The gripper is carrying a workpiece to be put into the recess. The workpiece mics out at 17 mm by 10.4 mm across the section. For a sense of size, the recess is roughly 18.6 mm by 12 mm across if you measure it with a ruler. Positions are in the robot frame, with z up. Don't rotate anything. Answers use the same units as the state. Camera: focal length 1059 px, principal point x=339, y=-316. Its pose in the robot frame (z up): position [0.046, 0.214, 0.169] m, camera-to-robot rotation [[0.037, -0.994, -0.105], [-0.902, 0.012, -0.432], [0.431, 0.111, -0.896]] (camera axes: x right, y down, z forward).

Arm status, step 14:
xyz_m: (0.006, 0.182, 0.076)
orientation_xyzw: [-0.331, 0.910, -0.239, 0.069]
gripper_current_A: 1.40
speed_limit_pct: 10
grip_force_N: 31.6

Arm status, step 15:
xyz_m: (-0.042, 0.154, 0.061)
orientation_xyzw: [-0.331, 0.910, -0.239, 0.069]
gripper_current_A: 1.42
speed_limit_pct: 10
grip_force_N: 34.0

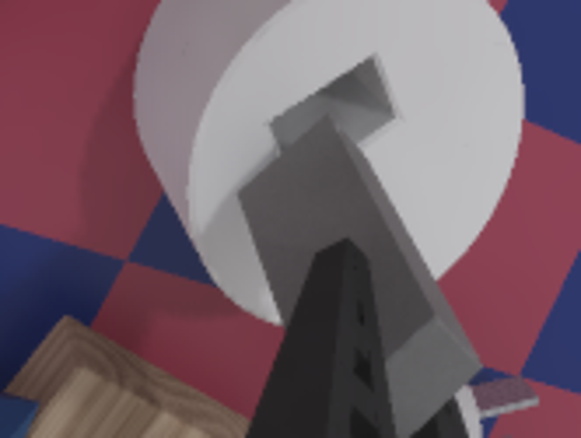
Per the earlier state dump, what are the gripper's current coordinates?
(-0.042, 0.154, 0.061)

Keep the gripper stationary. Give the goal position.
(-0.042, 0.154, 0.061)

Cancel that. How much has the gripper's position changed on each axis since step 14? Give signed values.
(-0.048, -0.028, -0.015)
